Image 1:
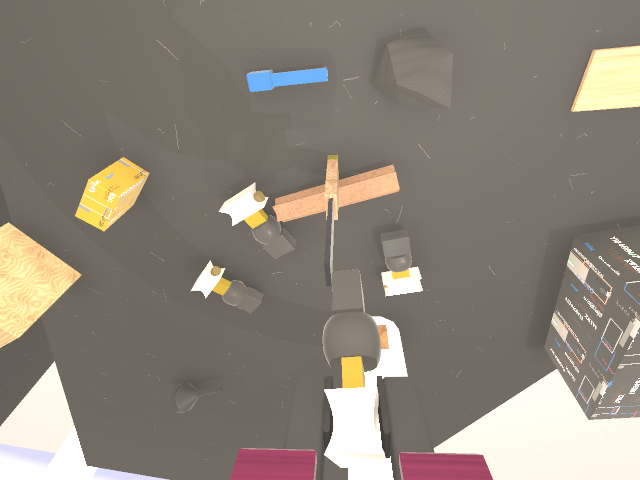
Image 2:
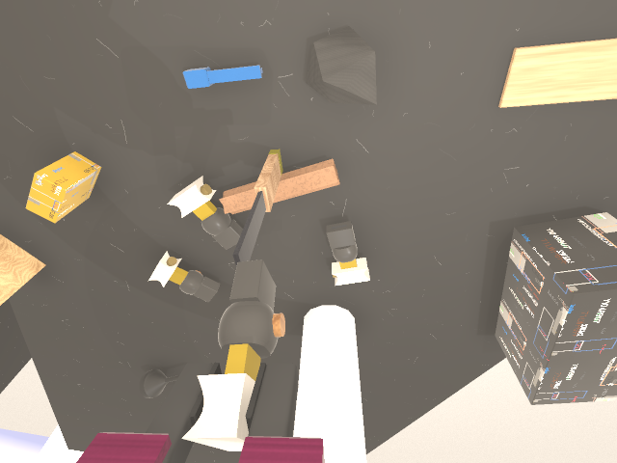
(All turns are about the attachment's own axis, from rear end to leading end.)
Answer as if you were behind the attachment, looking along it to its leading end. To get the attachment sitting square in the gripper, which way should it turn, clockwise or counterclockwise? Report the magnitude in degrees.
Clockwise, 5°

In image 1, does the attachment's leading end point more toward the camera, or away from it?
Away

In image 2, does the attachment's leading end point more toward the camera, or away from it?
Away
